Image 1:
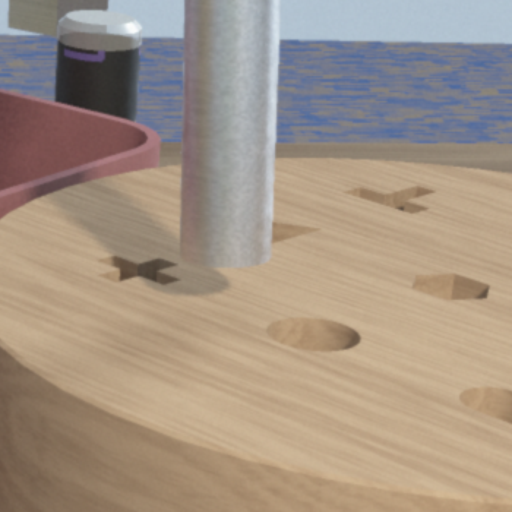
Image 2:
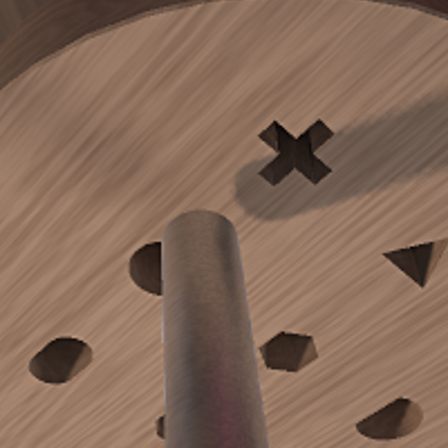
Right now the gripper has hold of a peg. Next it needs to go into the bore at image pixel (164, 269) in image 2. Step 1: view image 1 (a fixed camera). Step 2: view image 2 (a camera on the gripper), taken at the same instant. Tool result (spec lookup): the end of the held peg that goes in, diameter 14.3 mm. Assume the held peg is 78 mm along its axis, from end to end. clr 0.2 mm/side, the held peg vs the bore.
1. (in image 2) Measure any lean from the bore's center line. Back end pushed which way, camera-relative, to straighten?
Away from the camera.
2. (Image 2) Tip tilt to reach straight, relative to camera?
3.4° toward the camera.
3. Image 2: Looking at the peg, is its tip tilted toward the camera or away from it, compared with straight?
away
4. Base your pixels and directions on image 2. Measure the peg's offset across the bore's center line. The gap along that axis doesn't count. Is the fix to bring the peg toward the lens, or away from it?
Away from the lens, 14.7 mm.
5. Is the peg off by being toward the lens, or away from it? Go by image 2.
Toward the lens, 14.7 mm.
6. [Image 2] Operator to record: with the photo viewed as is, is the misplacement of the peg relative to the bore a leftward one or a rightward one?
Rightward
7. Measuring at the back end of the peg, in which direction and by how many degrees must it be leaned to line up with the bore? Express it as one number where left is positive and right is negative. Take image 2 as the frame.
+3.0°
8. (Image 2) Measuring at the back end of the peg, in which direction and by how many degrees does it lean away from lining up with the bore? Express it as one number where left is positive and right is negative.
-3.0°
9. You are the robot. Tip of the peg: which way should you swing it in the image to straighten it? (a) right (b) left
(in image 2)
a
